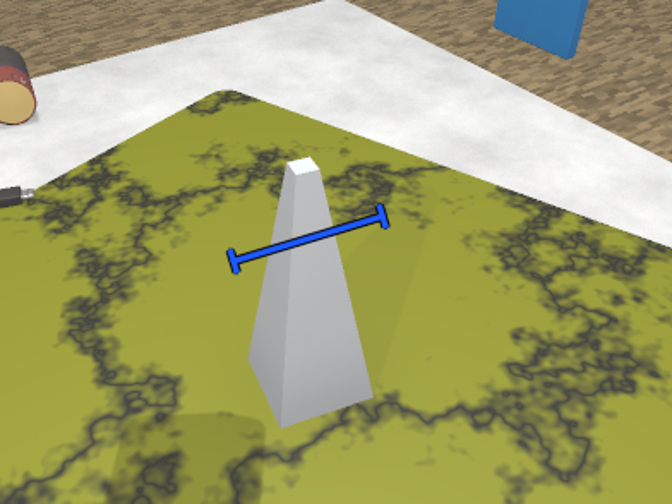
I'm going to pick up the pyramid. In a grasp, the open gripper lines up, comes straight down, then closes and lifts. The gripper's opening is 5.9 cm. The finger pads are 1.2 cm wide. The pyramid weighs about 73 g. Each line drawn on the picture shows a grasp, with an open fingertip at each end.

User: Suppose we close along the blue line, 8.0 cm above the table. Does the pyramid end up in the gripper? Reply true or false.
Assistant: true
